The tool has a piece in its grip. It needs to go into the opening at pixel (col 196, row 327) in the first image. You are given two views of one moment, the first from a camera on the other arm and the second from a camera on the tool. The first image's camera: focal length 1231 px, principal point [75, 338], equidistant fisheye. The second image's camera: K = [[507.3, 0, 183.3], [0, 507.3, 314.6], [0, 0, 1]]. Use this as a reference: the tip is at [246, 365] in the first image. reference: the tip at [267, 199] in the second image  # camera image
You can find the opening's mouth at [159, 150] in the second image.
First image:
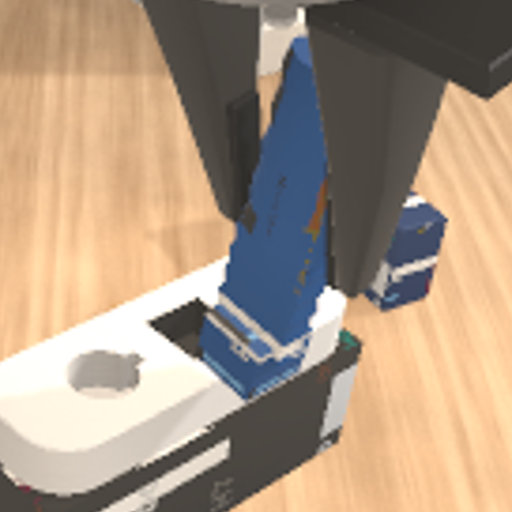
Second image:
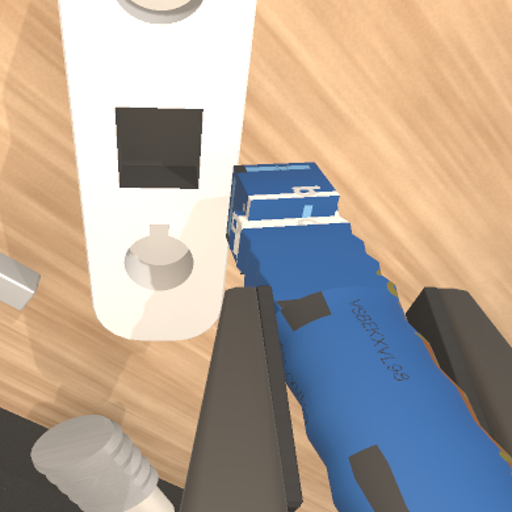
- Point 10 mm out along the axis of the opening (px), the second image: [158, 173]
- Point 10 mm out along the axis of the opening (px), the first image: [201, 292]
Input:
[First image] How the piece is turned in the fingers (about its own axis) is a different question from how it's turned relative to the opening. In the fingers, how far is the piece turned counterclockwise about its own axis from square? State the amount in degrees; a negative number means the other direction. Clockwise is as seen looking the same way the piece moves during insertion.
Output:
0
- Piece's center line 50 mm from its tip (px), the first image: [303, 179]
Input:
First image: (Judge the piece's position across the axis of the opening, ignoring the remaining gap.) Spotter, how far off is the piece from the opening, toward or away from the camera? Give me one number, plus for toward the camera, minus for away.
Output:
+19 mm
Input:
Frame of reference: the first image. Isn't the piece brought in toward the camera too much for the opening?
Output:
Yes
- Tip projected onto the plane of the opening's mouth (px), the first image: [242, 389]
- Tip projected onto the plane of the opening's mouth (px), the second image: [262, 183]
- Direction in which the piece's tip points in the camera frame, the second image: [-0.16, -0.67, 0.72]
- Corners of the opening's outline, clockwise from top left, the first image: [145, 322], [197, 297], [247, 333], [194, 360]
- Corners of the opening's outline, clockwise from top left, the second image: [114, 106], [203, 109], [198, 189], [119, 187]
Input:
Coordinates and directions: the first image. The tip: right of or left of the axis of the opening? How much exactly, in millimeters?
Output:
Right, 12 mm
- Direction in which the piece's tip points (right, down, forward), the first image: [-0.12, 0.71, 0.70]
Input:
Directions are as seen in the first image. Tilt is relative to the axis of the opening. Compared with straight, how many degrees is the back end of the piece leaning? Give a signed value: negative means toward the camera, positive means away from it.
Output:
-5°
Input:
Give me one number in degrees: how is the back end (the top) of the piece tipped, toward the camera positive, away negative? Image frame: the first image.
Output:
+5°
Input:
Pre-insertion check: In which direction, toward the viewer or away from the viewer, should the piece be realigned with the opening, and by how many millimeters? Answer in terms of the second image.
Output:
Toward the viewer, 11 mm
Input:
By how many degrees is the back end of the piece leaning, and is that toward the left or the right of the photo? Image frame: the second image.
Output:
7°, toward the right.
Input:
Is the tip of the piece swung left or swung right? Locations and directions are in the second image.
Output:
It's swung left.
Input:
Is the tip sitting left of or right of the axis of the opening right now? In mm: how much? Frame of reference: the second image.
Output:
Right, 20 mm
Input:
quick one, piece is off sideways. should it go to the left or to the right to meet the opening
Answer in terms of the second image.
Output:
to the left
